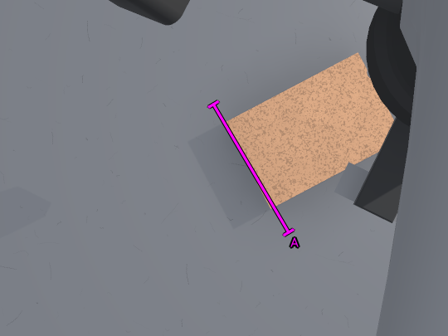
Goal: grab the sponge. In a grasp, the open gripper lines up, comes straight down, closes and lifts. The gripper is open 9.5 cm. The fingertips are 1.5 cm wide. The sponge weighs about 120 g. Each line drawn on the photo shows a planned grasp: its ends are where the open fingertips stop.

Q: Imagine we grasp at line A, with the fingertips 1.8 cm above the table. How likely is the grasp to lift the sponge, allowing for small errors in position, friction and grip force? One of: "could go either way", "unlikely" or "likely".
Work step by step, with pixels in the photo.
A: Open fingertips: (213, 104) and (288, 232)
Way in: clear.
The fingers overlap it by 0.9 cm from their tips.
Width at the pads: 6.1 cm
Once gripped, the pads press on it head-on.
Weight: about 120 g
Center of mass: (313, 131), 4.5 cm horizontally from the middle of where it's gripped
The pads can hold that.
Answer: likely
